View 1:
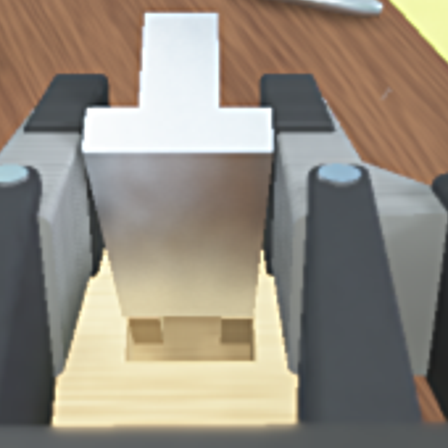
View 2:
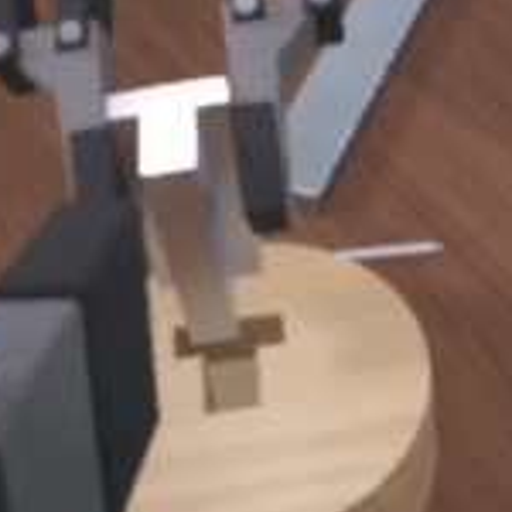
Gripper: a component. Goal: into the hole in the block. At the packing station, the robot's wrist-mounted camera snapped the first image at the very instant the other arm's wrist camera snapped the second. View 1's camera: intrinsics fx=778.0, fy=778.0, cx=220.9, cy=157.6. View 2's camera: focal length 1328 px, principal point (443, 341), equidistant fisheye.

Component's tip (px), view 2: (212, 299)
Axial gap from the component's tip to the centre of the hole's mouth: 22.3 mm
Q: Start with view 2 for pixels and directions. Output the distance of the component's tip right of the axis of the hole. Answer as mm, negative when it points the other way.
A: 0.0
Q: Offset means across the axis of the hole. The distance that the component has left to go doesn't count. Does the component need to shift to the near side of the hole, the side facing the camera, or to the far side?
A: near
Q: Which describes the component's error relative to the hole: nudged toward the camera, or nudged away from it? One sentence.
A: It's nudged away from the camera.
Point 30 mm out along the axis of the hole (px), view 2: (207, 280)
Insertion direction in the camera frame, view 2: [0.04, 0.61, 0.79]
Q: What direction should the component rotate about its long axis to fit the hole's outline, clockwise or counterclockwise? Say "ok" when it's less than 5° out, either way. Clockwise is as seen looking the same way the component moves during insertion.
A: ok
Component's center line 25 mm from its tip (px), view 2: (192, 223)
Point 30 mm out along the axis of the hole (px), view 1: (187, 233)
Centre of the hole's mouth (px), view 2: (230, 363)
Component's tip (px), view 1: (188, 257)
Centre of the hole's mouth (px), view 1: (190, 299)
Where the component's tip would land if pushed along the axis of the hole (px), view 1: (191, 304)
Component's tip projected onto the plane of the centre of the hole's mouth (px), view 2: (229, 359)
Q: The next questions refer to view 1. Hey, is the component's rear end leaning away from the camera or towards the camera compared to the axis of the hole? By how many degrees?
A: 0.4° away
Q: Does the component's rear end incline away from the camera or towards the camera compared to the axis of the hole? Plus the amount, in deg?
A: 0.4° away
